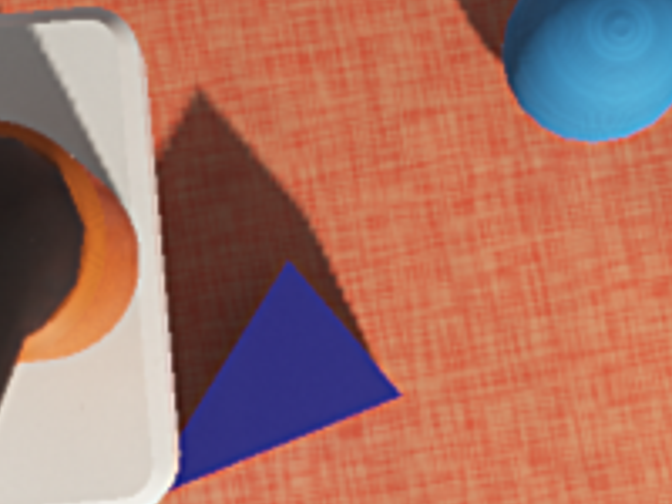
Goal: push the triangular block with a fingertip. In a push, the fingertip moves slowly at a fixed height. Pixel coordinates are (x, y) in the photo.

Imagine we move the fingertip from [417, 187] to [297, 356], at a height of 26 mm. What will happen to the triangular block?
It slides along with almost no turn.
